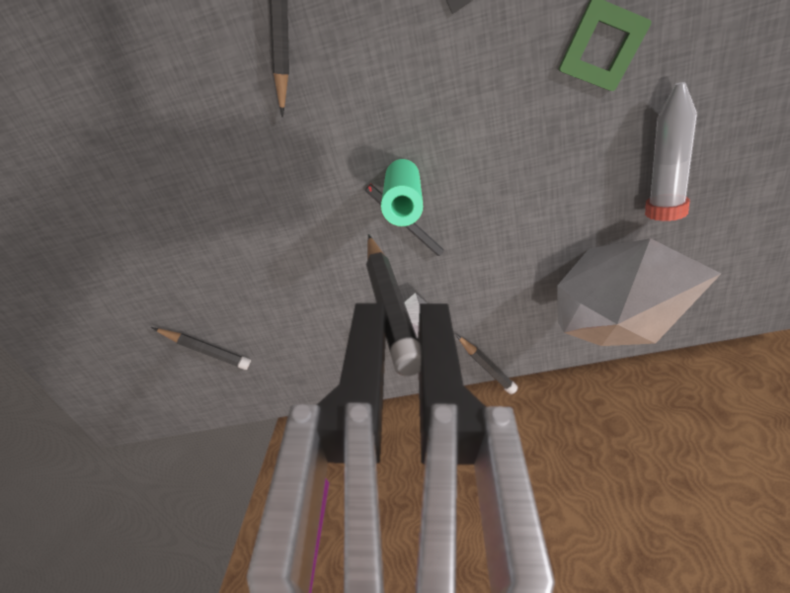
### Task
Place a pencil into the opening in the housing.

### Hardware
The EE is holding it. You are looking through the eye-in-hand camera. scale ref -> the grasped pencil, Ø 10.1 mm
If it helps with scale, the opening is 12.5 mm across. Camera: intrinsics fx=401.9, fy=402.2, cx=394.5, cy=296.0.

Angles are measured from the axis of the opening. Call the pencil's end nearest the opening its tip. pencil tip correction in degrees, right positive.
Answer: 13
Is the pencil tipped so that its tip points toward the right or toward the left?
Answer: Its tip points toward the left.
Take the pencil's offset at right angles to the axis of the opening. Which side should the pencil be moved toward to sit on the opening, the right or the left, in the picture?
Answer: right
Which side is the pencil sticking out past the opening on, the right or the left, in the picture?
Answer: left
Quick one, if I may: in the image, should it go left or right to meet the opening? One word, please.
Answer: right
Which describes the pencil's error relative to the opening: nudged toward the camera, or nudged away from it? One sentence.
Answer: It's nudged away from the camera.
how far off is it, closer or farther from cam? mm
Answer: farther, 2 mm
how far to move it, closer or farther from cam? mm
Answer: closer, 2 mm
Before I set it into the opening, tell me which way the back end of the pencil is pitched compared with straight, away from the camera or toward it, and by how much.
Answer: Away from the camera by 4°
